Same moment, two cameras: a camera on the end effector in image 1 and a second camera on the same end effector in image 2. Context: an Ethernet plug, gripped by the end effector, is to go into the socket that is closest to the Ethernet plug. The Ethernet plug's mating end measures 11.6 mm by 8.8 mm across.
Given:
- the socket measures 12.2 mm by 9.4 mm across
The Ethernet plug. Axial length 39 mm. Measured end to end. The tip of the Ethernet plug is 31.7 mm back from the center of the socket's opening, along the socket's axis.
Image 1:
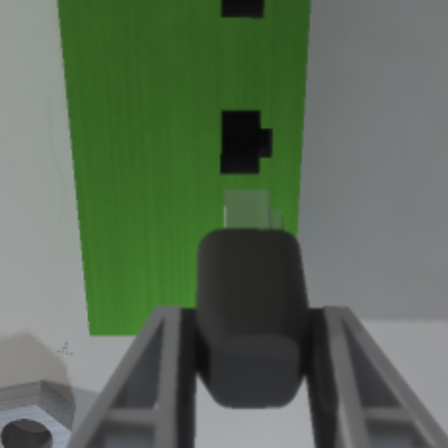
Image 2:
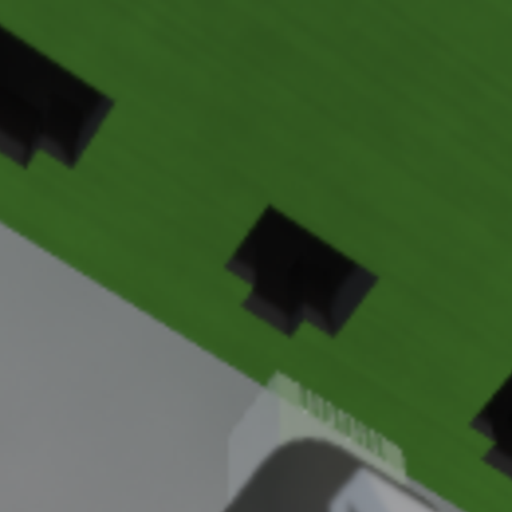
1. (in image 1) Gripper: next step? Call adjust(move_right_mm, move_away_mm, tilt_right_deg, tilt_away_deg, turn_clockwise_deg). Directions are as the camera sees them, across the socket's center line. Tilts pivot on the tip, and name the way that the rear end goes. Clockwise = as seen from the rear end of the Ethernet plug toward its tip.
adjust(0.0, 0.1, 0, 0, 0)
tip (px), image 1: (245, 223)
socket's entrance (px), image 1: (240, 142)
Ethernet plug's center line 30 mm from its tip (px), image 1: (251, 332)
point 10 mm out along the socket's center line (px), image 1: (241, 165)
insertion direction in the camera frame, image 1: [-0.03, -0.60, 0.80]
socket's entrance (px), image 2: (302, 272)
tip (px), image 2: (315, 441)
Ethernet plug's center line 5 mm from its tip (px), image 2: (317, 473)
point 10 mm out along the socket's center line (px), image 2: (305, 320)
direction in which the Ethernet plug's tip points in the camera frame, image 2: [-0.03, -0.60, 0.80]
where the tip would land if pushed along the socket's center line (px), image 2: (303, 273)
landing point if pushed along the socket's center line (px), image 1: (240, 142)
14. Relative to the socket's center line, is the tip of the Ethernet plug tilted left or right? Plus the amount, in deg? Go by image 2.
0°
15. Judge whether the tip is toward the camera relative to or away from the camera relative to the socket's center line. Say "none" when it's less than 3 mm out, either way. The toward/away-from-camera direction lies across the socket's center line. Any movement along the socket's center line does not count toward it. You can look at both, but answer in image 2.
none
